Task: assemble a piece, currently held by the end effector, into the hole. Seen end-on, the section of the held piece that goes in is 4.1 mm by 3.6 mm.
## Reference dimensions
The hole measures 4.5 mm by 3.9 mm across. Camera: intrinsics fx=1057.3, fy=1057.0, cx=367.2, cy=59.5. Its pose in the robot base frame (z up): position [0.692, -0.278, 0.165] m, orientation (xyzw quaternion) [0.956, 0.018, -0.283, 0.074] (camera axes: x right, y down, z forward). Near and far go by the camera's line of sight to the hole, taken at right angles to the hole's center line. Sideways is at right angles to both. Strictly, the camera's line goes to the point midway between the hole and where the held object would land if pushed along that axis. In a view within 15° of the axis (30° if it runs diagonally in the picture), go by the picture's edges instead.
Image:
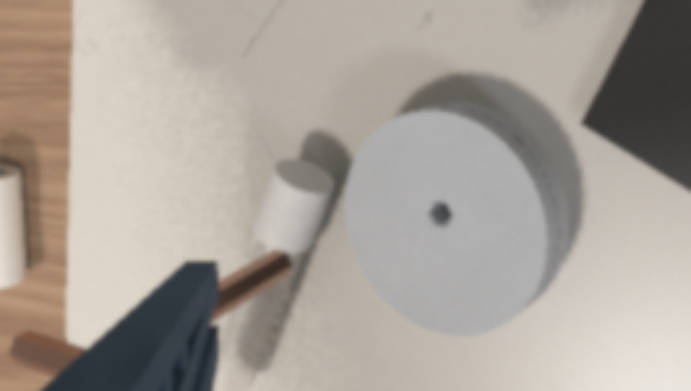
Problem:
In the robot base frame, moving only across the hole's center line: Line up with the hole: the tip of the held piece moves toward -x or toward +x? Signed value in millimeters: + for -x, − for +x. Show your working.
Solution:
Move toward the bottom of the picture ≈ 4.0 mm, along [0.51, -0.86, 0.00]
Move further from the camera ≈ 1.8 mm, along [-0.86, -0.51, 0.00]
x: 4.0 × 0.51 + 1.8 × -0.86 = 0.5 mm
Answer: -0.5
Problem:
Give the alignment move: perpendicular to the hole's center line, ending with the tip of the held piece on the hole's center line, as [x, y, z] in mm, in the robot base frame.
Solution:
[0.6, -4.4, 0.0]
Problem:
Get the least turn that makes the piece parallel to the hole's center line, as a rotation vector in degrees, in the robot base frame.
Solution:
[-4, -1, 0]
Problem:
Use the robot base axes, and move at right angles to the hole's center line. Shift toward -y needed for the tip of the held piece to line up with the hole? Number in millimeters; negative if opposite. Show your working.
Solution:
Move toward the bottom of the picture ≈ 4.0 mm, along [0.51, -0.86, 0.00]
Move further from the camera ≈ 1.8 mm, along [-0.86, -0.51, 0.00]
y: 4.0 × -0.86 + 1.8 × -0.51 = -4.4 mm
Answer: 4.4
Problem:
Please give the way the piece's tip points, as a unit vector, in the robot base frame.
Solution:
[-0.01, 0.06, -1.00]
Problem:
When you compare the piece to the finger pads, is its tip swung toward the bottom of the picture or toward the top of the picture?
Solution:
Up
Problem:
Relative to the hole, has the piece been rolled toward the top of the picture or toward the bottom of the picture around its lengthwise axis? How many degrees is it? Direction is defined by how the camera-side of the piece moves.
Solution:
Can't tell exactly from this view: somewhere between 15° up and 16° down. I'd look again from closer, or from another side.
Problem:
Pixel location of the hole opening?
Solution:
(439, 213)
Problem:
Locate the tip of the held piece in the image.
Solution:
(281, 262)
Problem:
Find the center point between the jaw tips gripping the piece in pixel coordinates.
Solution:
(202, 309)
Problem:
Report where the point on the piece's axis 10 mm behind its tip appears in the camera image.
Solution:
(236, 288)
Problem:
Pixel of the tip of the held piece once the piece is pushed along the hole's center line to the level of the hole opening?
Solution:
(436, 188)
